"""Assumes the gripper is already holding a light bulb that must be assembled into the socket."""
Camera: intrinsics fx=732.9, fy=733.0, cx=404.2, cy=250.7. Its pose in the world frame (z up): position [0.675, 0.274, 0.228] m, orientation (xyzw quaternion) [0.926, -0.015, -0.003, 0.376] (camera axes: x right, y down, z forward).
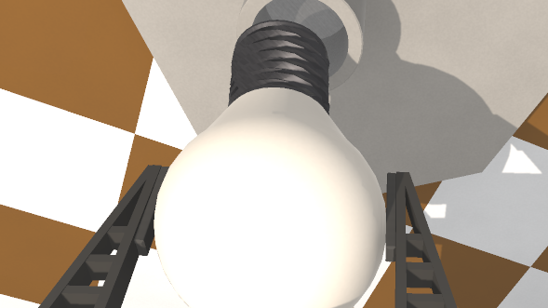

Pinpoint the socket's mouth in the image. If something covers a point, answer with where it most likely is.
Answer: [299, 41]

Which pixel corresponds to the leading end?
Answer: [281, 56]

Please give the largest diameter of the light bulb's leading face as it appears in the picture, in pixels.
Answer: 89 px

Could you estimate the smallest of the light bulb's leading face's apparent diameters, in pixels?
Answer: 68 px

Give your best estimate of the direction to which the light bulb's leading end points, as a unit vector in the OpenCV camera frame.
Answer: [-0.06, -0.82, 0.56]

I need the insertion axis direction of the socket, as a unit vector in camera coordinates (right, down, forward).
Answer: [-0.01, -0.70, 0.72]

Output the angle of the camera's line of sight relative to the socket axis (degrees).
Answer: 29°

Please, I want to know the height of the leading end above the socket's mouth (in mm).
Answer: 6.2 mm

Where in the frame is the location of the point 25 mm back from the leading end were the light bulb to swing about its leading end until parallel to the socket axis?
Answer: [269, 107]

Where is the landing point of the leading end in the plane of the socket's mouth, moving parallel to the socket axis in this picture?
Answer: [284, 44]

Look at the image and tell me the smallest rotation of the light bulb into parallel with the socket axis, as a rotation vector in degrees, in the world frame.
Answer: [-11, -3, 0]

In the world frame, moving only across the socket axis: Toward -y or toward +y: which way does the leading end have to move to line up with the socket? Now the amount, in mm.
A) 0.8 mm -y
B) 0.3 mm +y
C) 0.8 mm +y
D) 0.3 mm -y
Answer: C

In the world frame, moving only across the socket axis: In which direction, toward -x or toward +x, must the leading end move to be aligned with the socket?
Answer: +x

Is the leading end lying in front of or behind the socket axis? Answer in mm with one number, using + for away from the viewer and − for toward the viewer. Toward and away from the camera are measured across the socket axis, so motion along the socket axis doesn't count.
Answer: 2.2

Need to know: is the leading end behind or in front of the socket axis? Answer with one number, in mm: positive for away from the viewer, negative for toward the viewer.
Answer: 2.2

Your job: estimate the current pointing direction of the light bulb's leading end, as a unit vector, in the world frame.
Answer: [-0.05, 0.20, -0.98]

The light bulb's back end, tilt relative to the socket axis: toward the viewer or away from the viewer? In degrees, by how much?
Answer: away, 10°

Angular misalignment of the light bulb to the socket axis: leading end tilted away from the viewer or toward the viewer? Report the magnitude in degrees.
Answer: toward, 10°

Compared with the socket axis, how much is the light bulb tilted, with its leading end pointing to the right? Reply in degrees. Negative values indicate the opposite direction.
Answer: -6

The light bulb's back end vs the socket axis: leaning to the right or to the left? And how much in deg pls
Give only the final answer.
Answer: right, 6°

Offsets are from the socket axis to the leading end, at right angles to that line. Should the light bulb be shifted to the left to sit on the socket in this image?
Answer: No
